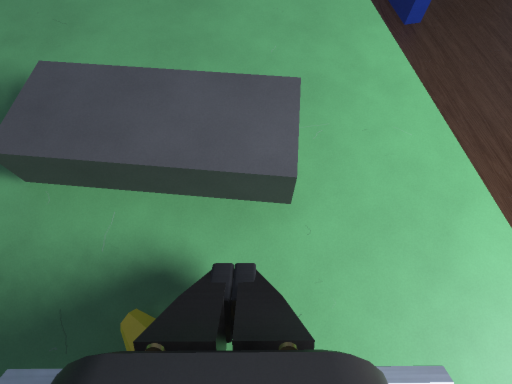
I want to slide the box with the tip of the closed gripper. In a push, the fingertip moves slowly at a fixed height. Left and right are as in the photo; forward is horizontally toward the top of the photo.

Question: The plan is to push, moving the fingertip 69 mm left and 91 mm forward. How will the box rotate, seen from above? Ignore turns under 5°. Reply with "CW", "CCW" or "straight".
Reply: CW

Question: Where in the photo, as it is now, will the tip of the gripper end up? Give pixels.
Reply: [116, 116]

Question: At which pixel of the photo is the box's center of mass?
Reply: [161, 130]

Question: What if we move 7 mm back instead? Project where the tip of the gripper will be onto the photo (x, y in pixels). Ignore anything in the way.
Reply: [234, 300]
